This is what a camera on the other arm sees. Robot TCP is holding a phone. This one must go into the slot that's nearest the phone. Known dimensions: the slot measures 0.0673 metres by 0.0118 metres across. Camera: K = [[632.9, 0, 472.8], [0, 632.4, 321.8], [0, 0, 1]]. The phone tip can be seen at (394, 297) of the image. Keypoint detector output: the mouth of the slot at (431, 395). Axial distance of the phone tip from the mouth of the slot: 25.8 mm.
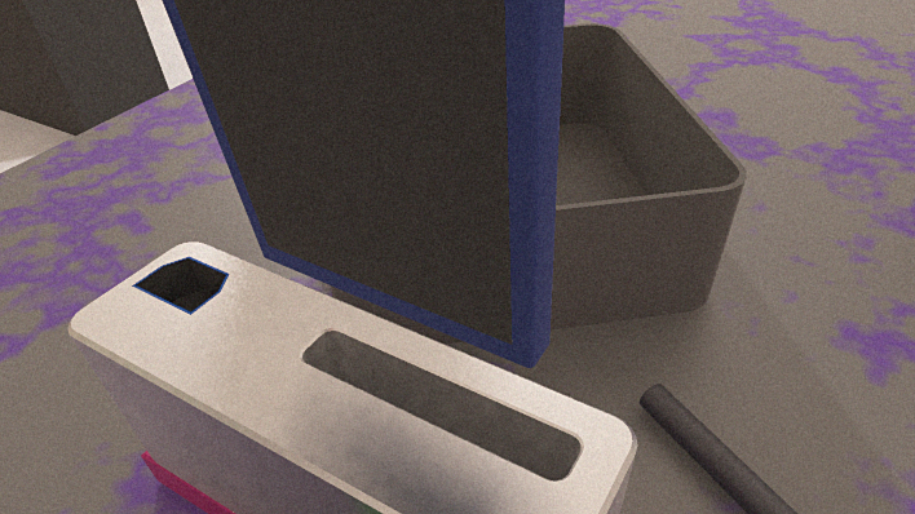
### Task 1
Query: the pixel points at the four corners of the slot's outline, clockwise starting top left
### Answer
(296, 356), (329, 325), (586, 440), (561, 484)
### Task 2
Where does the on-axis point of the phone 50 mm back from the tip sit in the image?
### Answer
(339, 33)
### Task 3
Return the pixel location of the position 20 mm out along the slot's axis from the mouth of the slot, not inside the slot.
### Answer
(423, 330)
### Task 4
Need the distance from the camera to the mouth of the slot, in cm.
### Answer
13.8 cm
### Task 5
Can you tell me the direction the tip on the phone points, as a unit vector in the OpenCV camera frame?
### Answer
[0.06, 0.68, 0.73]
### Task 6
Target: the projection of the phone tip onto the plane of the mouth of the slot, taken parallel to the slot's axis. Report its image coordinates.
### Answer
(408, 384)
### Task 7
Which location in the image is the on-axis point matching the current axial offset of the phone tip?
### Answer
(421, 308)
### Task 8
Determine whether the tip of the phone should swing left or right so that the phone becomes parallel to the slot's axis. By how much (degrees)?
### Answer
left, 2 degrees
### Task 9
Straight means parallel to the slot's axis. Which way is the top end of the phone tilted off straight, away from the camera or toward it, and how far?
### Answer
Toward the camera, 3 degrees
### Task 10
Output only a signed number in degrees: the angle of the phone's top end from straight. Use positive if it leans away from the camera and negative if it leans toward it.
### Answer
-3
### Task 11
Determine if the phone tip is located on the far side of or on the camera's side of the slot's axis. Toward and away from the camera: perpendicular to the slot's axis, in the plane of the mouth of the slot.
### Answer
far side
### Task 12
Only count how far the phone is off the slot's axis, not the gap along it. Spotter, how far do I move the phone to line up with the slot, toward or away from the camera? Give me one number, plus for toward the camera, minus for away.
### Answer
+4 mm
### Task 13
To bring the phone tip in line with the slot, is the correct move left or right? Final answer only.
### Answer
right
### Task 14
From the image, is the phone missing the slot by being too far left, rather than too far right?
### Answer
Yes
